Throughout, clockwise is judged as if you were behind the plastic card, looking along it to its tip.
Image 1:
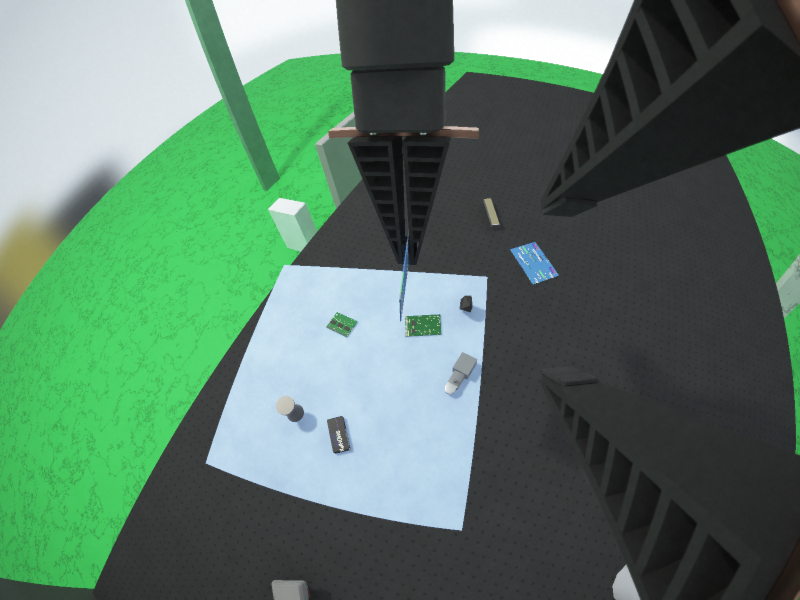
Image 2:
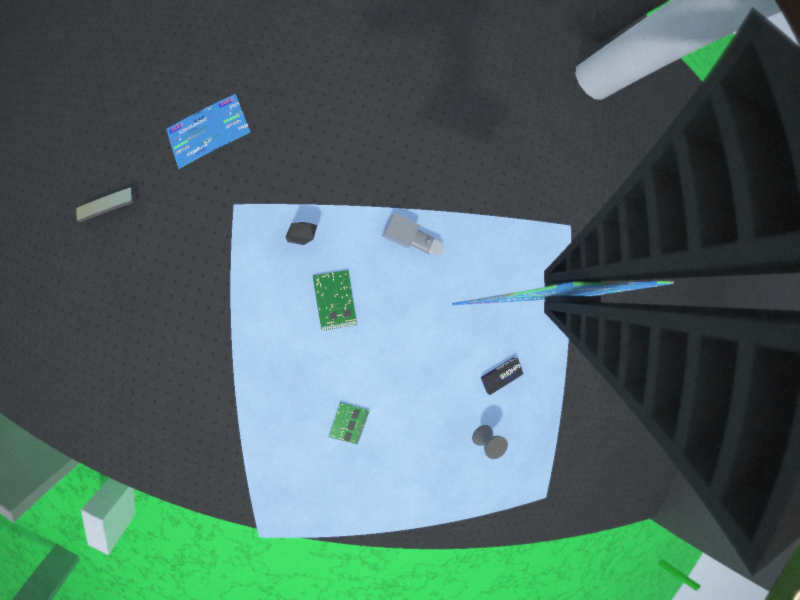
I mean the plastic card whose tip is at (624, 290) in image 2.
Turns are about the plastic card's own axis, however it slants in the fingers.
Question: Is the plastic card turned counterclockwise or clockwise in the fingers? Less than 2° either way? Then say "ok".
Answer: Counterclockwise
